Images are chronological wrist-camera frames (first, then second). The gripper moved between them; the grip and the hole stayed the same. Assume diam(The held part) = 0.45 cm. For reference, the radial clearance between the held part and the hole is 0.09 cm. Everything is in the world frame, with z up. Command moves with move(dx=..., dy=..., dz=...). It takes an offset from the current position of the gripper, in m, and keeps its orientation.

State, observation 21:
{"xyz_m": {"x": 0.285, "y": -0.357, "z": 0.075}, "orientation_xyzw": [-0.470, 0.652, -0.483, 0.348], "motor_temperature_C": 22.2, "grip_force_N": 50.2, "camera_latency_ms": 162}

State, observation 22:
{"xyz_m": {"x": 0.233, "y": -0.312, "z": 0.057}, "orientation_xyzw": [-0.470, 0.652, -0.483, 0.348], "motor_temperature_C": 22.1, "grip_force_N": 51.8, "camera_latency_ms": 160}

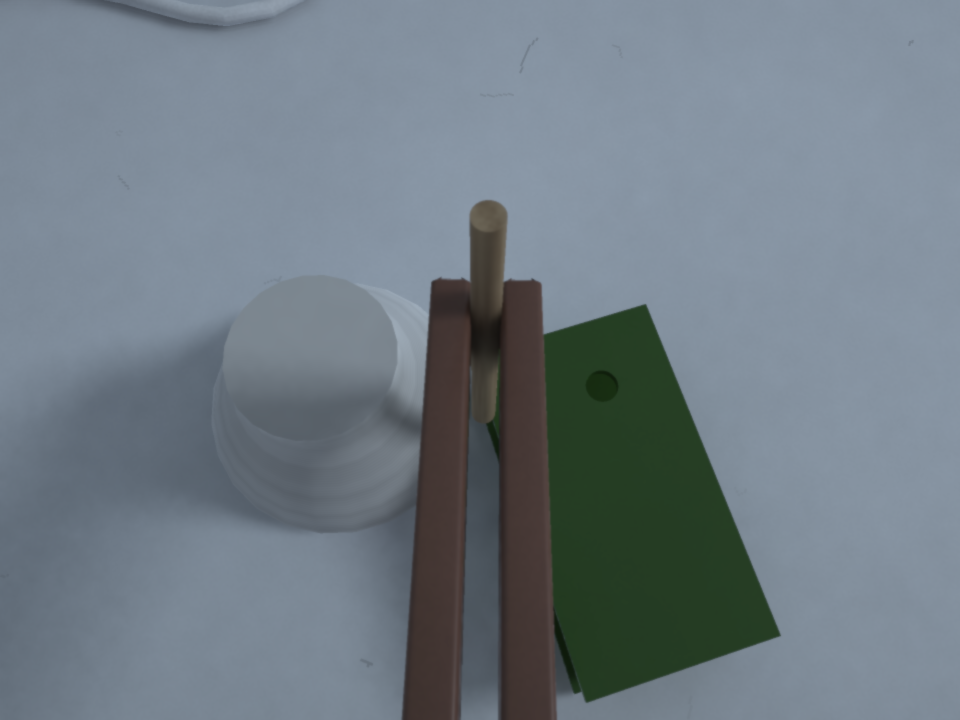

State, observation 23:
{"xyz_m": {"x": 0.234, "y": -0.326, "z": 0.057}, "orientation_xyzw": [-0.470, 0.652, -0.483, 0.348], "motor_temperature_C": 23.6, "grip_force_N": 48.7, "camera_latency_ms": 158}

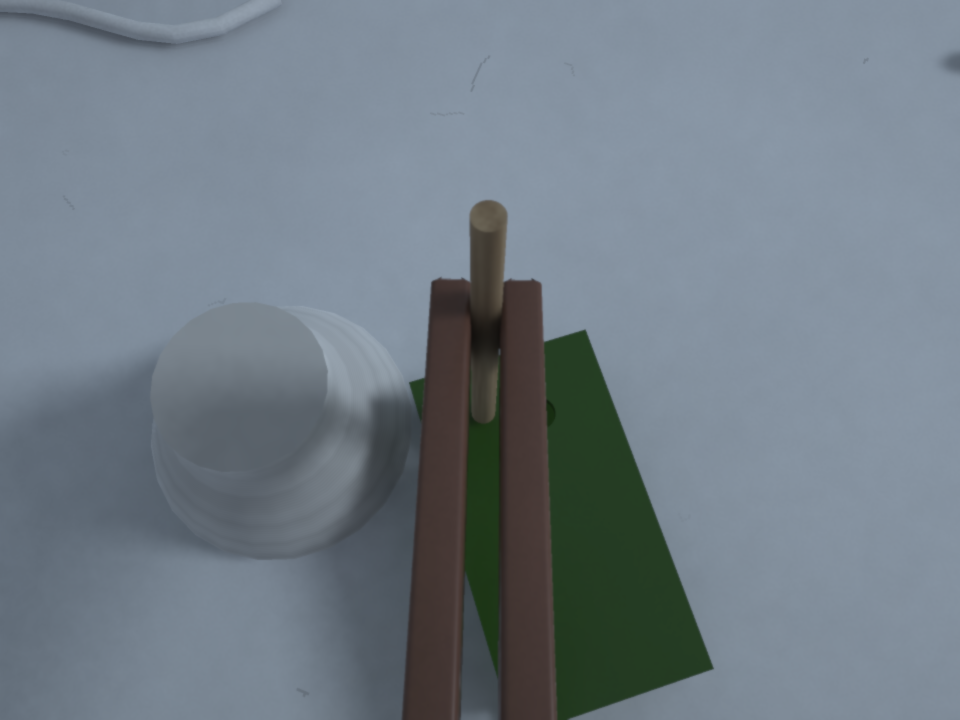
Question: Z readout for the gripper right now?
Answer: 0.057
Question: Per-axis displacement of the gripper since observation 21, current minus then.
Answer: {"x": -0.051, "y": 0.031, "z": -0.018}
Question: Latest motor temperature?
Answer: 23.6 C
